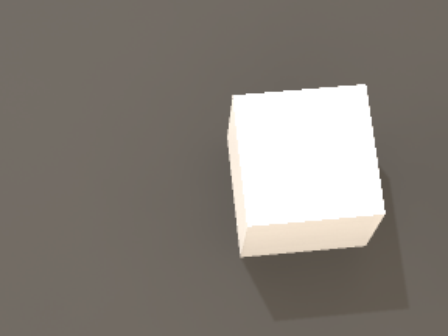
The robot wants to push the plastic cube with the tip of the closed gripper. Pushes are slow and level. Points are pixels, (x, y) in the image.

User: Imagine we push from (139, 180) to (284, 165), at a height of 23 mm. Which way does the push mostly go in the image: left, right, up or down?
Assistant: right

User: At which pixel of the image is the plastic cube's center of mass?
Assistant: (301, 173)

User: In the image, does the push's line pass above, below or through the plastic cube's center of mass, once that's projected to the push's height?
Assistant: Through it

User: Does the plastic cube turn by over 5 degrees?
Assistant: No.
